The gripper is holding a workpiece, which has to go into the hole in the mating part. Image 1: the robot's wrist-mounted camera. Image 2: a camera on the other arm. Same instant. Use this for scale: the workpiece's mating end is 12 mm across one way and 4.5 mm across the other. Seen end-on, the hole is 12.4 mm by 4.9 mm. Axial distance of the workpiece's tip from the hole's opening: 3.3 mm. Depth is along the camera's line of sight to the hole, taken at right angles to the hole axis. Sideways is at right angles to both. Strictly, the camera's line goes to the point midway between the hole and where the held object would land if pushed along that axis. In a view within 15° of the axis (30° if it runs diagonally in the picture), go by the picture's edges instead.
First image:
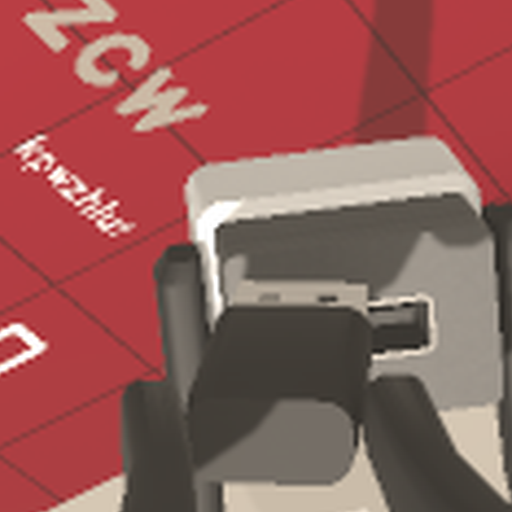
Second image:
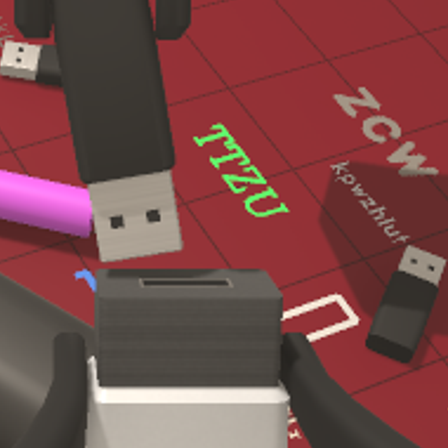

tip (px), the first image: (302, 304)
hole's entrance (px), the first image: (365, 331)
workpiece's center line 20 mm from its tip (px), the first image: (286, 369)
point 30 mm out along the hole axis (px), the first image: (414, 437)
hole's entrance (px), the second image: (185, 282)
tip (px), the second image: (142, 254)
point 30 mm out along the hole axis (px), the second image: (190, 72)
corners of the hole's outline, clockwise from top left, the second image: (141, 279), (226, 279), (230, 286), (143, 286)
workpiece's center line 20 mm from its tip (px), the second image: (119, 119)
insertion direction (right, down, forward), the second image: [0.00, 0.97, 0.25]
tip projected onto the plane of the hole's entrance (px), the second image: (141, 275)
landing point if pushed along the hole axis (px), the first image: (298, 294)
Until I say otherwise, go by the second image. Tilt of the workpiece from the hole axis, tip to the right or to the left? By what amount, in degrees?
11° right
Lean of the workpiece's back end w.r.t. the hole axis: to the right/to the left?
left
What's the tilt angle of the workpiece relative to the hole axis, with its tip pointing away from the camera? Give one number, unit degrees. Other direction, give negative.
-1
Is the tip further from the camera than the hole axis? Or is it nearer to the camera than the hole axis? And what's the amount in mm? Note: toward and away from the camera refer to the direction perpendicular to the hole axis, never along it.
4 mm further
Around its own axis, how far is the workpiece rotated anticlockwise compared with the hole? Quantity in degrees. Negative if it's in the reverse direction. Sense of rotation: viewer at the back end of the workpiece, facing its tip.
-6
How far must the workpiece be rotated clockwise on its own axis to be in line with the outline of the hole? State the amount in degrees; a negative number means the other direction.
-6
